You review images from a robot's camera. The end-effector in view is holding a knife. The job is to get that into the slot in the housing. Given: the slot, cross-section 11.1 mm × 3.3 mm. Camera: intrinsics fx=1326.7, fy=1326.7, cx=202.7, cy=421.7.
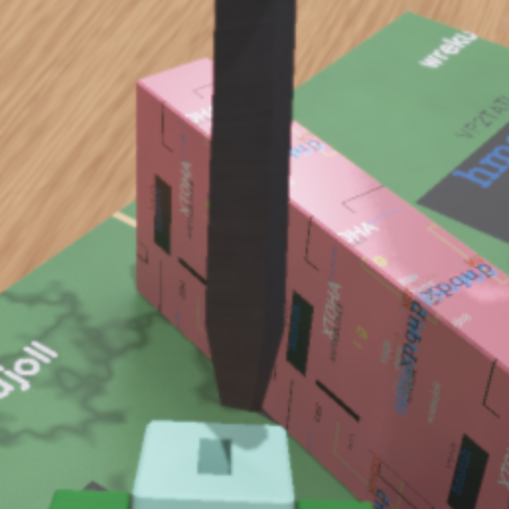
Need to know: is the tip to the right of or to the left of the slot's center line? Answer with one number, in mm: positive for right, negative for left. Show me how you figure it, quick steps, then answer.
Tip at (240, 408), slot at (215, 456)
Gap along the axis ≈ 4.4 mm
Pushed straight in, it lands at (238, 451)
Its miss has a component of 23.2 px right
Scale that way ≈ 10.18 px/mm
Offset = 23.2 / 10.18 = 2.3 mm
Answer: 2.3
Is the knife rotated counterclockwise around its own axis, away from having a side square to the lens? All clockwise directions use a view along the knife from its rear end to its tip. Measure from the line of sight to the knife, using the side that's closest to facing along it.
yes
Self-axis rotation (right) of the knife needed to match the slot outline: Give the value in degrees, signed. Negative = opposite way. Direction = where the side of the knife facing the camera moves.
-34
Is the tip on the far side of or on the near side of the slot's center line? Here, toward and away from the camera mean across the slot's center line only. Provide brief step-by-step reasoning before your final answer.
Tip at (240, 408), slot at (215, 456)
Gap along the axis ≈ 4.4 mm
Pushed straight in, it lands at (238, 451)
Its miss has a component of 5.8 px to the far side
Scale that way ≈ 3.22 px/mm
Offset = 5.8 / 3.22 = 1.8 mm
Answer: far side
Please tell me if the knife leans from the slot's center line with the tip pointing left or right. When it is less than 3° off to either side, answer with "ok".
ok
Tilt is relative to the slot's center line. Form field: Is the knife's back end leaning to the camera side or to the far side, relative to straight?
The back end leans 9° to the far side.
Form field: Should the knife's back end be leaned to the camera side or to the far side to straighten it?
The back end should be leaned 9° to the camera side.
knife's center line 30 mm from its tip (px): (251, 94)
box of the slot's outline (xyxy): [196, 438, 232, 475]
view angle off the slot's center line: 71°
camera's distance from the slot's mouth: 13.0 cm
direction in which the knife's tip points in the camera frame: [-0.03, 0.99, 0.14]
